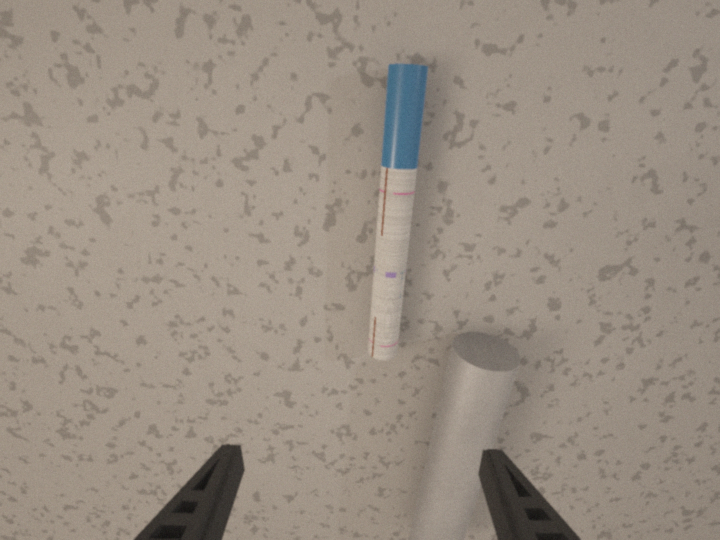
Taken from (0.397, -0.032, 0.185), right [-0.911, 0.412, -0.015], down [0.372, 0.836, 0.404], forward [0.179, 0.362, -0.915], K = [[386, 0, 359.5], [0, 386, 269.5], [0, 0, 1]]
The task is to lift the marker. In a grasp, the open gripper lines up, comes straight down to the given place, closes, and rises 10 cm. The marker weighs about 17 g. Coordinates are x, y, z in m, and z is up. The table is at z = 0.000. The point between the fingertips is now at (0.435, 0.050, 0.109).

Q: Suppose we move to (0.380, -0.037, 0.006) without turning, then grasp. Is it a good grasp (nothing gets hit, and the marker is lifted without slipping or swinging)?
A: Yes.
